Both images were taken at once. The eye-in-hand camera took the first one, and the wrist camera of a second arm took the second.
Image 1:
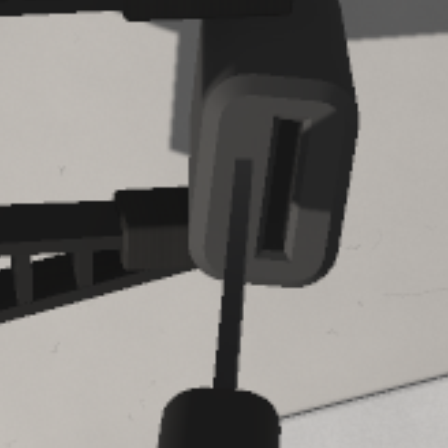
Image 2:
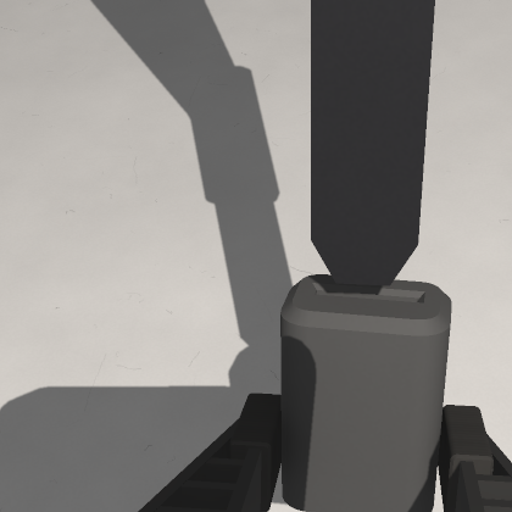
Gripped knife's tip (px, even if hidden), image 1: [242, 197]

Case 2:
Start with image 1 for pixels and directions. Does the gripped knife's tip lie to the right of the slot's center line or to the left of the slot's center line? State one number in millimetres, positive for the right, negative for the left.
-5.1

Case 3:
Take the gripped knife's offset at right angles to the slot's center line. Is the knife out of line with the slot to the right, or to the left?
left
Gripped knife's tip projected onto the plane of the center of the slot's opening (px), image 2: [362, 305]
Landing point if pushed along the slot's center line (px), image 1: [242, 184]
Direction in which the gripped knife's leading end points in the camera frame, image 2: [-0.02, 0.85, 0.52]
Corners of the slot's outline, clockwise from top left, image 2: [316, 285], [419, 293], [418, 300], [314, 292]

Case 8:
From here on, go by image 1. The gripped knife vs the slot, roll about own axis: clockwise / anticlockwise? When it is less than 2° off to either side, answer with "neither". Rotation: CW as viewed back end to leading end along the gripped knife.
Anticlockwise

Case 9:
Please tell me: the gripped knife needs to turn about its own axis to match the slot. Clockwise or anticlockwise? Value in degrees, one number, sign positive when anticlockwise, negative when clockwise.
-4
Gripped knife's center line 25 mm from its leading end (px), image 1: [234, 288]

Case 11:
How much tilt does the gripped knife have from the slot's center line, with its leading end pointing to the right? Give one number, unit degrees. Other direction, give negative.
3

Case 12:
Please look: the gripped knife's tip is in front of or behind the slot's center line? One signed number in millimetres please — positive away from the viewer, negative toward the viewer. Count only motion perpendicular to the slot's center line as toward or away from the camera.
-1.2

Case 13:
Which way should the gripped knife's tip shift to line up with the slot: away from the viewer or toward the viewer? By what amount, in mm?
1.2 mm away
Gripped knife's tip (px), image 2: [363, 283]
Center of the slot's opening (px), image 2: [367, 292]
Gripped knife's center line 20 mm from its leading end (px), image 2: [367, 169]
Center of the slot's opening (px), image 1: [282, 189]

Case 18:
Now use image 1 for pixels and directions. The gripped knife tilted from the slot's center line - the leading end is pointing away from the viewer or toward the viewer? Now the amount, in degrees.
1° away

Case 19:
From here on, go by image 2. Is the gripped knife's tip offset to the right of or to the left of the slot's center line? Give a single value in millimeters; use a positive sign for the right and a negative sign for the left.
-0.7
